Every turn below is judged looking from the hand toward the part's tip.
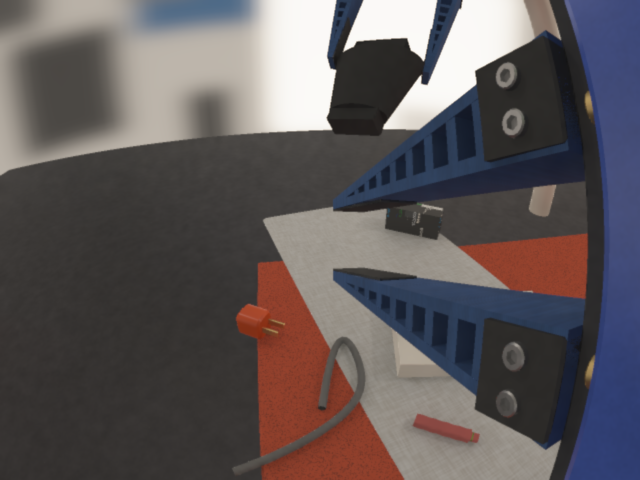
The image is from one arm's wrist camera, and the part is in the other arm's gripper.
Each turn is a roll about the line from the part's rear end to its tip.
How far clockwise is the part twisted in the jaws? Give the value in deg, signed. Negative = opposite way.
17
